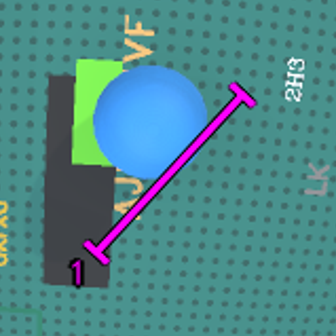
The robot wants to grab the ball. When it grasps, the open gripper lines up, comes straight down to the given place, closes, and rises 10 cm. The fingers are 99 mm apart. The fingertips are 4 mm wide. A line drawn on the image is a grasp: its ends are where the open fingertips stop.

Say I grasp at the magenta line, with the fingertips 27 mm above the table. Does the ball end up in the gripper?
No.
